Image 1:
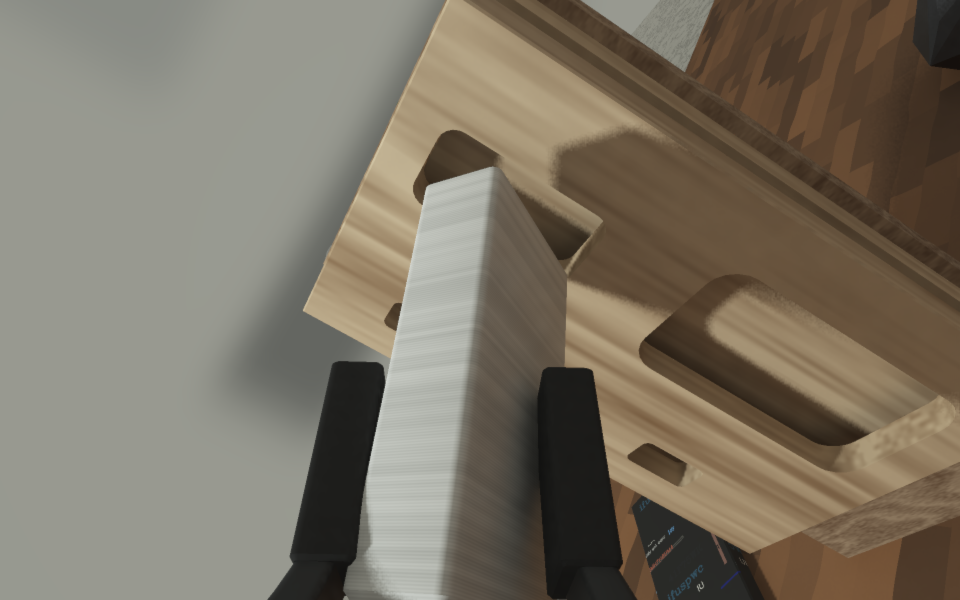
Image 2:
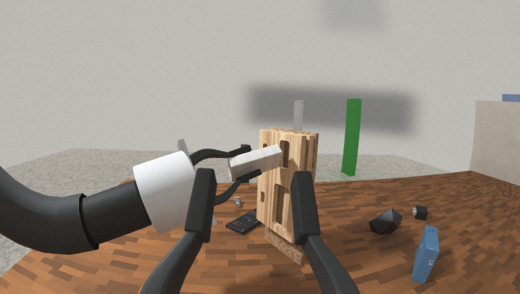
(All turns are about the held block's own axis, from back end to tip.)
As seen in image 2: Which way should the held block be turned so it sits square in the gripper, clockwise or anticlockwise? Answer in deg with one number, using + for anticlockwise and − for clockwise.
-29
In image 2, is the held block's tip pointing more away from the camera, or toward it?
away
